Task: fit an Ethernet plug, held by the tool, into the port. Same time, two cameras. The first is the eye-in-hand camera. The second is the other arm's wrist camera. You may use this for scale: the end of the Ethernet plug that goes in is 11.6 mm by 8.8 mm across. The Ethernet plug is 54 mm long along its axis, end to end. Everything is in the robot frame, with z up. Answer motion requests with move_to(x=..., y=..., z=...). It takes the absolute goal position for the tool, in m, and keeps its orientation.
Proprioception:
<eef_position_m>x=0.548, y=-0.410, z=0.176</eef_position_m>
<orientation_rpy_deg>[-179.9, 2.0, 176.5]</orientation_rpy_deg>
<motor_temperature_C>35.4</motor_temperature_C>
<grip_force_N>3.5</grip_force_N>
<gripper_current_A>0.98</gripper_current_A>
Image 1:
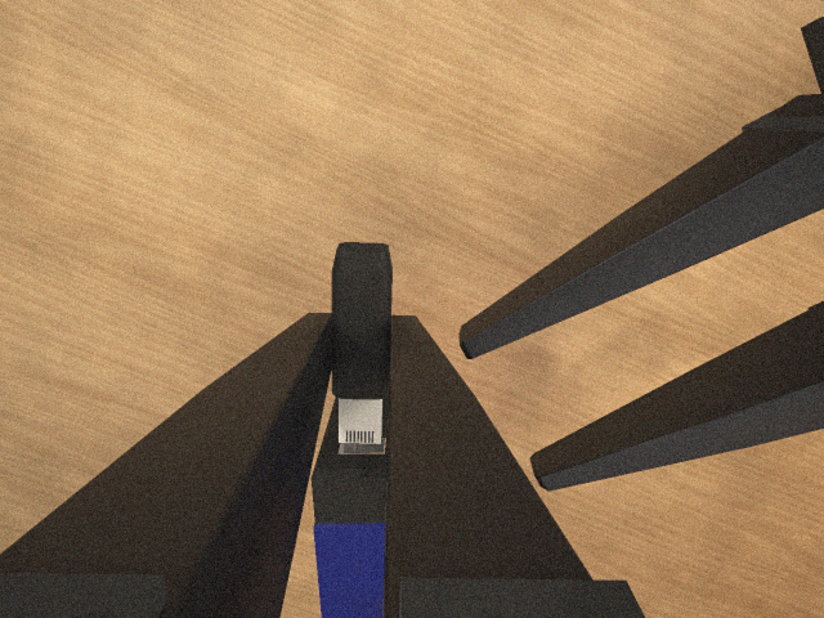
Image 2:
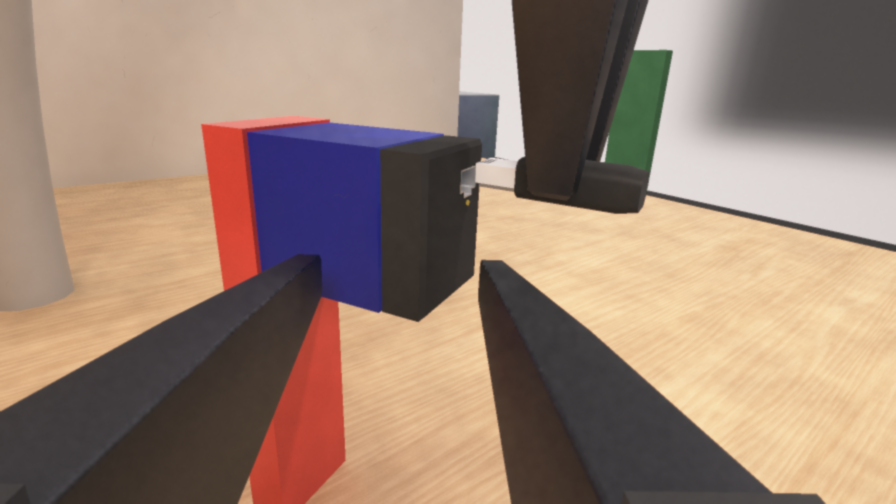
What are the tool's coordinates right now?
x=0.548, y=-0.410, z=0.176
